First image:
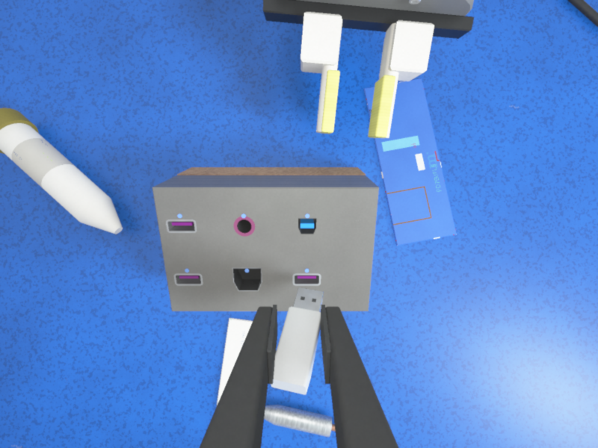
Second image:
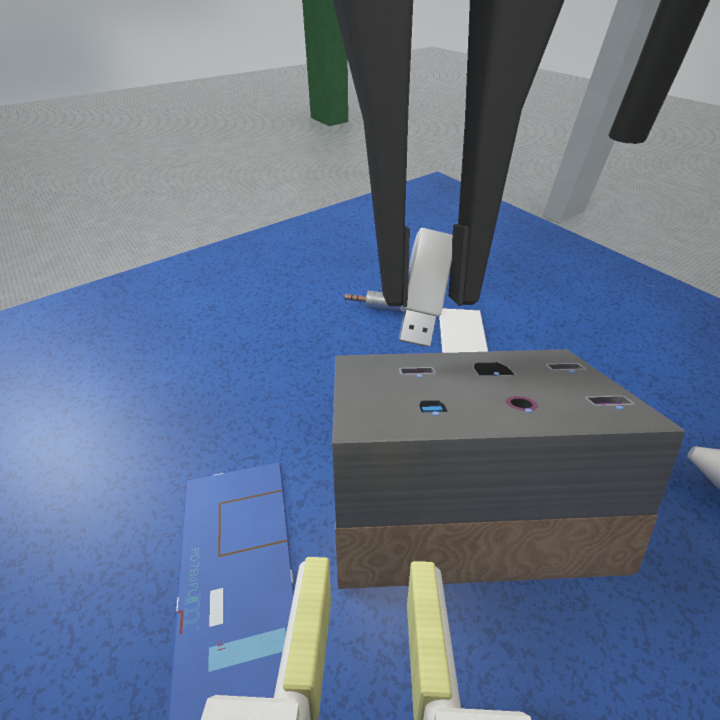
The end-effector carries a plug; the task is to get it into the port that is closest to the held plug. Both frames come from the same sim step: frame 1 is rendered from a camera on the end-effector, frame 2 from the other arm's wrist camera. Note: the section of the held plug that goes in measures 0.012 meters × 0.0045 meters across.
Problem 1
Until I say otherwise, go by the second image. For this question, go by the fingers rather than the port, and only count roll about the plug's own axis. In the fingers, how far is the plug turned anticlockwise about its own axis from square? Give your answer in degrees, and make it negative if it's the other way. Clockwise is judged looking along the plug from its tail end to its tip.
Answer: 3
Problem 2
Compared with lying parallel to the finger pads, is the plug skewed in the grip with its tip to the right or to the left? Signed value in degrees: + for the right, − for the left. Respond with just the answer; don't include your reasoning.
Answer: -13
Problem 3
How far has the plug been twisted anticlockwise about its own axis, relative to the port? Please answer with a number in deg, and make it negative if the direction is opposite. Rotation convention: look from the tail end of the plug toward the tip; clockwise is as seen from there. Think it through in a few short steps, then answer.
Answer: Across its tip, its midline runs from (399, 340) to (429, 346)
Matched to the port, that would run from (399, 340) to (429, 346)
So it's rolled about 0°
So: 0
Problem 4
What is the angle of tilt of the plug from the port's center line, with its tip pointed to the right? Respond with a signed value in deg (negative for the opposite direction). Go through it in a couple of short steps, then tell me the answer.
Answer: Tip at (414, 343)
30 mm back along its center line: (429, 267)
If it were straight, that would be at (417, 264)
The difference has a component of 12.2 px to the right
At about 2.71 px/mm, that's 12.2 / 2.71 = 4.5 mm
Its tail end leans asin(4.5 / 30) = 9° that way, so its tip points to the left
So: -9
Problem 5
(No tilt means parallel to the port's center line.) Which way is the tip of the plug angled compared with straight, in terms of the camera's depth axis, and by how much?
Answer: Toward the camera, 26°
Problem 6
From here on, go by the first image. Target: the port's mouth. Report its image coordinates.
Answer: (306, 279)
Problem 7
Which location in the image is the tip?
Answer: (310, 292)
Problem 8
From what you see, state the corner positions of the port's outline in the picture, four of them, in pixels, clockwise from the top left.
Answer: (294, 275), (319, 275), (318, 283), (294, 283)
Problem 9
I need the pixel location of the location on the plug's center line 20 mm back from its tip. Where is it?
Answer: (301, 330)
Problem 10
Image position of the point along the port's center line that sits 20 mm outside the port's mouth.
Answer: (307, 301)
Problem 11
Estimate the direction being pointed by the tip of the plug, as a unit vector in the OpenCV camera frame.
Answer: [0.23, -0.66, 0.71]
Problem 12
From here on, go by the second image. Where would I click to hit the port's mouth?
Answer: (417, 370)
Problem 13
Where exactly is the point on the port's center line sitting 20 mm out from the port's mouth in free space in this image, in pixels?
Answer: (419, 322)
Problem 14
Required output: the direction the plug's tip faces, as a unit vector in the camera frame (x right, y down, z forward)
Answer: [-0.20, 0.98, -0.03]
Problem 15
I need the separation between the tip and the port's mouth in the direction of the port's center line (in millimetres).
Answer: 11.6
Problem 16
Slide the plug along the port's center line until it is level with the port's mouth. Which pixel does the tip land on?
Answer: (412, 370)
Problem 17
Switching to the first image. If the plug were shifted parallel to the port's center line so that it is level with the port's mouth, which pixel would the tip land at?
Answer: (310, 279)
